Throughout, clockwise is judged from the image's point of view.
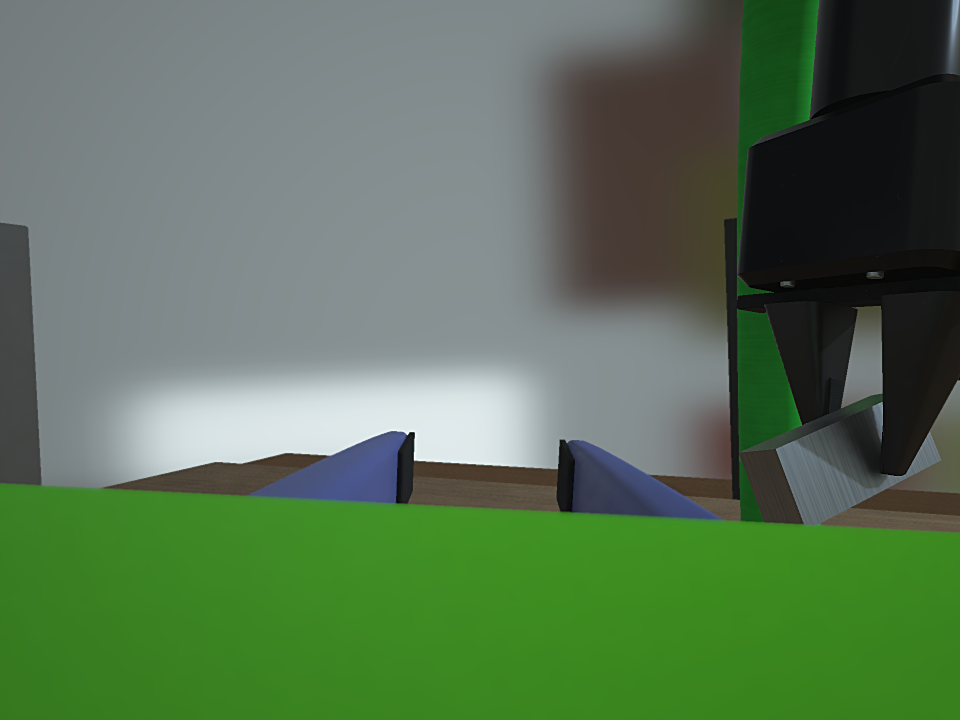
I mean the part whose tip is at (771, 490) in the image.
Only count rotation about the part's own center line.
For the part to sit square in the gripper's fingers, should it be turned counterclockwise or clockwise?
clockwise
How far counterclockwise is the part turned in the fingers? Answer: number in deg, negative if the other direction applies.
13
